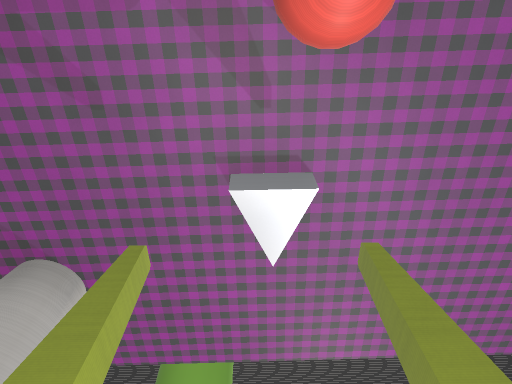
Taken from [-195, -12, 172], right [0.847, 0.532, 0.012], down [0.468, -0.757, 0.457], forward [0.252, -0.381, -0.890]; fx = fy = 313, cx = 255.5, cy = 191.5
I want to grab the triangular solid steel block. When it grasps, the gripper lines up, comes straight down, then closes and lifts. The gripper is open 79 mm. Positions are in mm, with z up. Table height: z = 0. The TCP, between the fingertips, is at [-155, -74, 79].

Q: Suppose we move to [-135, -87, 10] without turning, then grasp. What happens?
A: It's held firmly, and lifts cleanly.

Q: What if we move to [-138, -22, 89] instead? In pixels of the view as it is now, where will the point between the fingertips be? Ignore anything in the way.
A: [395, 177]

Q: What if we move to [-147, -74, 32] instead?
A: [267, 203]

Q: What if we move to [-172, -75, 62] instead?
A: [217, 210]

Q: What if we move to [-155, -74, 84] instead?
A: [254, 263]

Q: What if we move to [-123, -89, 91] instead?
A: [305, 336]

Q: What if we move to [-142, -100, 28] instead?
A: [248, 236]

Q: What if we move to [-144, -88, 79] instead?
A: [258, 288]
